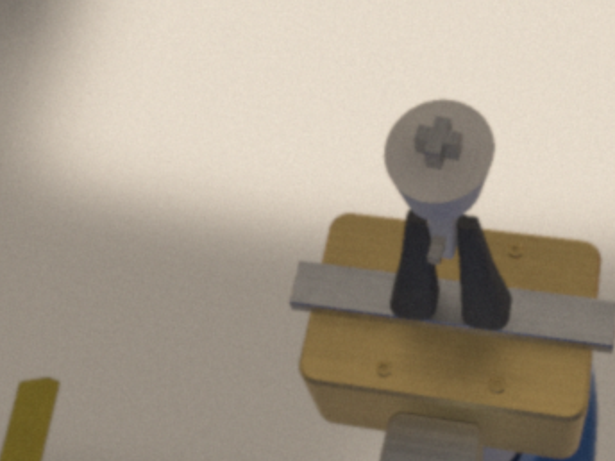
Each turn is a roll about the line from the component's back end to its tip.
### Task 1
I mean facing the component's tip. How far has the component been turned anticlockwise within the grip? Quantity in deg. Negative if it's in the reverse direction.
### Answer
-6

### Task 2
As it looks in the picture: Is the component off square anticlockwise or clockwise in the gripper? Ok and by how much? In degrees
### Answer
Clockwise, 6°
